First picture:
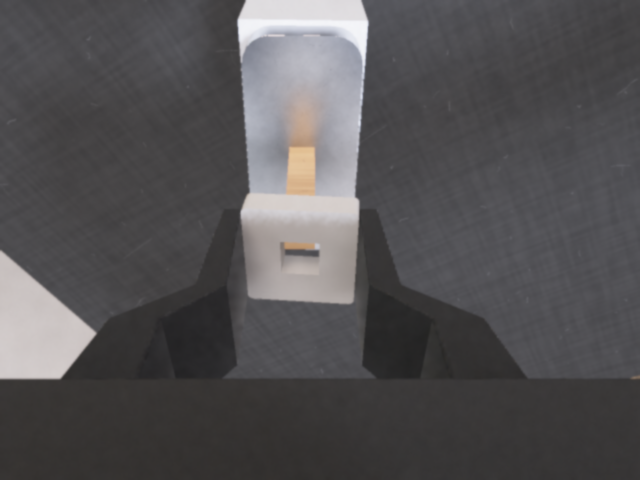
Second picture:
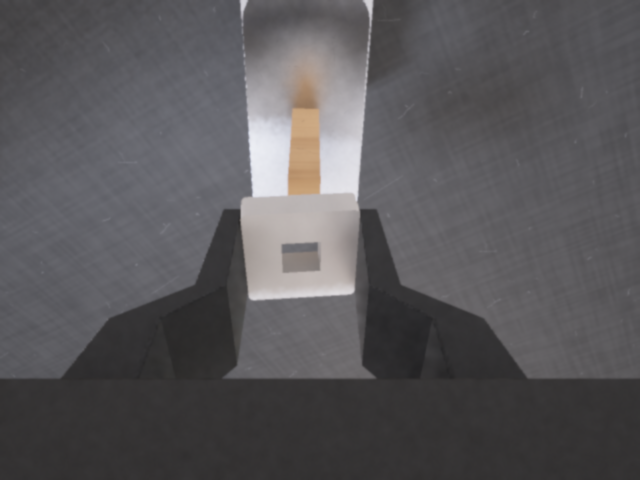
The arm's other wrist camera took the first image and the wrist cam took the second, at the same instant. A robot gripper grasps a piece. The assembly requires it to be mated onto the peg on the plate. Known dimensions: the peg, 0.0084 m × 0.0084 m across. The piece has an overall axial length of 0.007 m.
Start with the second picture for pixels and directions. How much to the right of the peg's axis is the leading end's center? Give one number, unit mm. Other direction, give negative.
-0.9
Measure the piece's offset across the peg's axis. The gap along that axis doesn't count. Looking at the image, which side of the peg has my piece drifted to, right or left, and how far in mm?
Left, 0.9 mm
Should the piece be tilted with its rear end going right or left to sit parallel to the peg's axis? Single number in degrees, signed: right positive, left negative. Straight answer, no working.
-5.0
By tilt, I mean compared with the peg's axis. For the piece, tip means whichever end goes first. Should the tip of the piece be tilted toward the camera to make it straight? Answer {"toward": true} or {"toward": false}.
{"toward": false}
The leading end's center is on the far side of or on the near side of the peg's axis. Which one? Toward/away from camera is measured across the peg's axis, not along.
Far side
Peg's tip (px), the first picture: [299, 236]
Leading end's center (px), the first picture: [302, 241]
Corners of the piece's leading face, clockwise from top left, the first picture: [246, 192], [359, 197], [353, 285], [253, 279]
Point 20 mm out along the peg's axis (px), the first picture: [298, 286]
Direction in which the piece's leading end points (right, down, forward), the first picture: [0.08, -0.56, 0.82]
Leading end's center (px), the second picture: [299, 238]
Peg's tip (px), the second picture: [304, 194]
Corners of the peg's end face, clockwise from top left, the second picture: [287, 179], [320, 179], [320, 207], [287, 207]
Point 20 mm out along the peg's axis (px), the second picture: [302, 241]
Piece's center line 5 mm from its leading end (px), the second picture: [300, 251]
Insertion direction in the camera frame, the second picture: [0.00, -0.60, 0.80]
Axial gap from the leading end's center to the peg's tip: 10.4 mm
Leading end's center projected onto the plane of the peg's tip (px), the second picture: [300, 214]
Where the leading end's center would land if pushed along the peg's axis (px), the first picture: [303, 217]
